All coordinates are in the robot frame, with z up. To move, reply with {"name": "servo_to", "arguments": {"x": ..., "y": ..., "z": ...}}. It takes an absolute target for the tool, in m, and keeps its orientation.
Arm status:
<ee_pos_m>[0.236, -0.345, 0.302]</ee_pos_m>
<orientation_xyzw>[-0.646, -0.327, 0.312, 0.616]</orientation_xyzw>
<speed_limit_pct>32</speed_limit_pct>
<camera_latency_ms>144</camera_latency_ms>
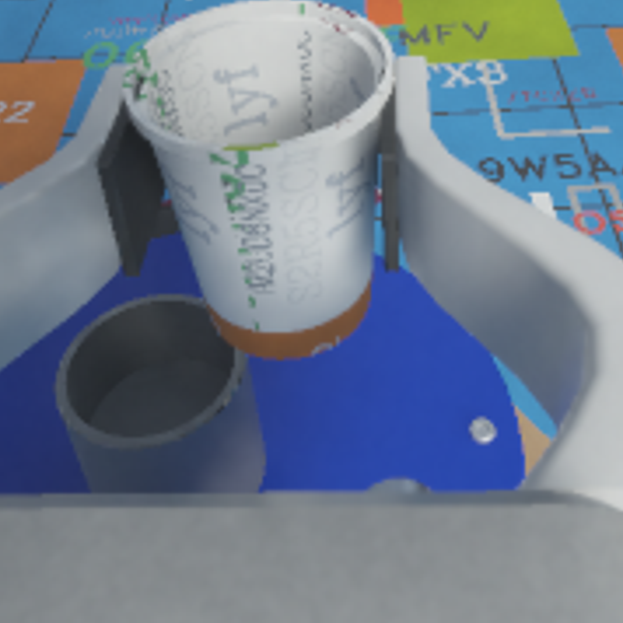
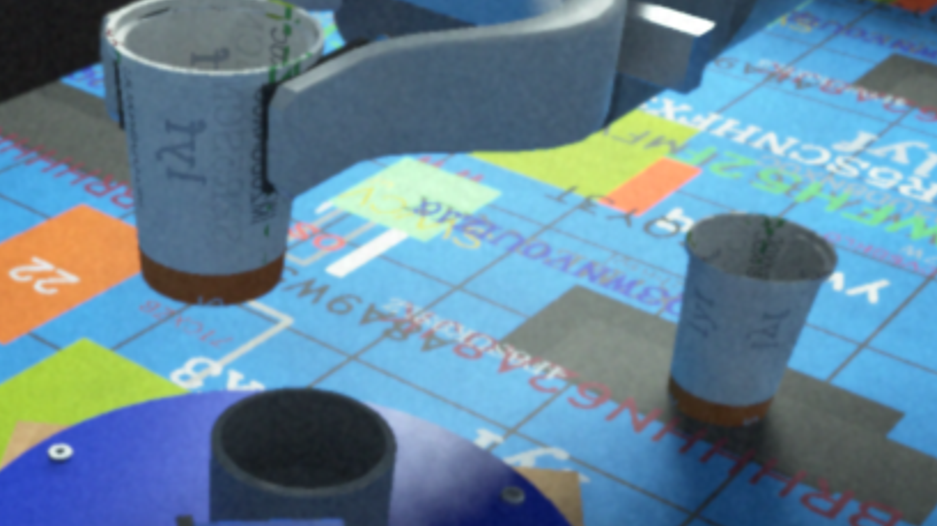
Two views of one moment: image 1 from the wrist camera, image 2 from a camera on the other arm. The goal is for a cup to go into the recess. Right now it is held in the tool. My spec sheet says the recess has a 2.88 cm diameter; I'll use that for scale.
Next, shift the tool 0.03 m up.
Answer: {"name": "servo_to", "arguments": {"x": 0.236, "y": -0.345, "z": 0.332}}
